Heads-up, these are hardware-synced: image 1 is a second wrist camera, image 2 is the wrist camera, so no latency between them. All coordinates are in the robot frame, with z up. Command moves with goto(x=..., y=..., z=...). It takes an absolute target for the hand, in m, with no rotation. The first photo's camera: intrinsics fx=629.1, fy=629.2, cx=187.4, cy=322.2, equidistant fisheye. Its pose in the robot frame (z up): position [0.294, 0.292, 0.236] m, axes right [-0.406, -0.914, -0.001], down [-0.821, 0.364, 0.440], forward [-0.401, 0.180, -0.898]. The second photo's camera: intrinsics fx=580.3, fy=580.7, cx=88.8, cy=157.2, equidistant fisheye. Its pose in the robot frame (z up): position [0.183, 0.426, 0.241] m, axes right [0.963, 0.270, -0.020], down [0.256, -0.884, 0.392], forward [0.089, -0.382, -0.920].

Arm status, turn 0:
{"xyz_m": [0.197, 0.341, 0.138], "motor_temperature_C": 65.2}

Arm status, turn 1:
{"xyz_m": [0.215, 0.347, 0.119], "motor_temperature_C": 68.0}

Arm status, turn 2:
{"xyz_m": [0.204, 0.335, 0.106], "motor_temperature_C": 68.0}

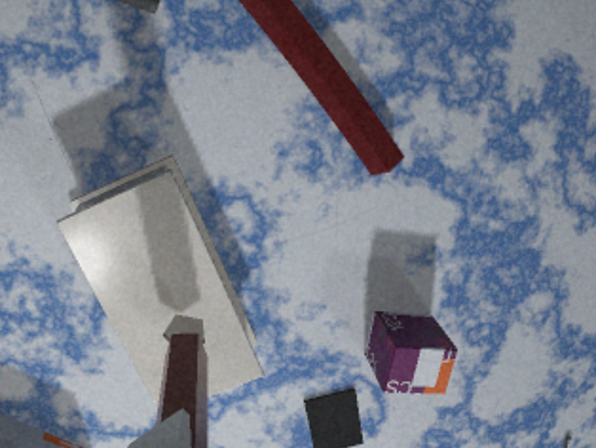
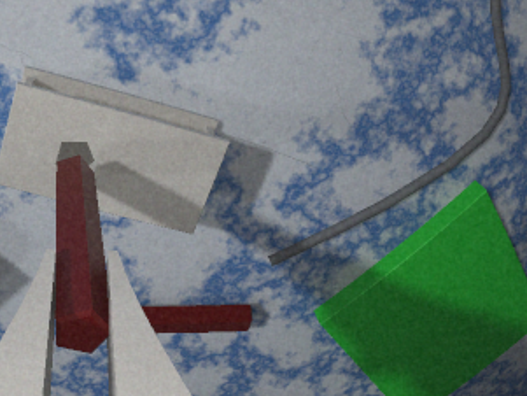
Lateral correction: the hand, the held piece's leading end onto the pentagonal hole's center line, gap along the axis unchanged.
goto(x=0.204, y=0.335, z=0.106)
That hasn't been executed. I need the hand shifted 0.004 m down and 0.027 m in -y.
goto(x=0.204, y=0.308, z=0.102)
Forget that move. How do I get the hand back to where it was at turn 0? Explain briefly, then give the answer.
Now at [0.204, 0.335, 0.106]
Move by [-0.007, 0.006, 0.032]
x: 0.204 - 0.007 = 0.197
y: 0.335 + 0.006 = 0.341
z: 0.106 + 0.032 = 0.138
Answer: goto(x=0.197, y=0.341, z=0.138)
